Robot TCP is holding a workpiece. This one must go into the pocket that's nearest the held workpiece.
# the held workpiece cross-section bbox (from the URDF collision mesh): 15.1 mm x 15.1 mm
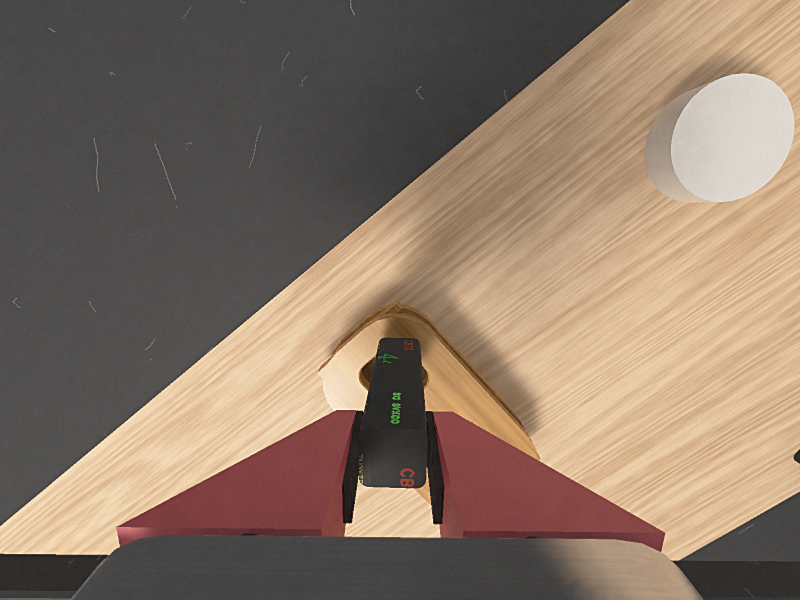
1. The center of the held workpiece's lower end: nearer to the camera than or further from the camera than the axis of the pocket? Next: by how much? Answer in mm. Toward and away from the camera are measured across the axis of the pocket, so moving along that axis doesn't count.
nearer, 10.4 mm
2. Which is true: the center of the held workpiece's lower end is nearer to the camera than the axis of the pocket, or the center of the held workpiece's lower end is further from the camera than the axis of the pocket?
nearer
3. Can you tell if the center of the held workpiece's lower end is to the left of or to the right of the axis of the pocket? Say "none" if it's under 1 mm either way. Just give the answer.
right
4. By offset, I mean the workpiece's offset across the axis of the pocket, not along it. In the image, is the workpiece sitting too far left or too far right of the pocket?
Right
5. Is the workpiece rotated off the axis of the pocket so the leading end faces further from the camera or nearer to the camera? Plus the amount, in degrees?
nearer, 1°
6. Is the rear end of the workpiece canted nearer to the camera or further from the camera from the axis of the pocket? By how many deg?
further, 1°
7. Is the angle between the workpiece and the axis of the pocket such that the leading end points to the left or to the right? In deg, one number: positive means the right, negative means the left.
1
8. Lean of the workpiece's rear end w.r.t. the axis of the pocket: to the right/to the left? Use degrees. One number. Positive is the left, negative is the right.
1
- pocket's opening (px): [394, 377]
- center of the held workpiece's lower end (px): [399, 357]
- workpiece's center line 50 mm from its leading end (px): [394, 436]
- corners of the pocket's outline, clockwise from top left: [353, 375], [396, 339], [434, 379], [392, 413]
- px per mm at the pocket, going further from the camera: 2.4
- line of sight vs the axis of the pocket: 25°
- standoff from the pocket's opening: 5.5 mm
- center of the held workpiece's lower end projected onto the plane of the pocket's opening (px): [399, 352]
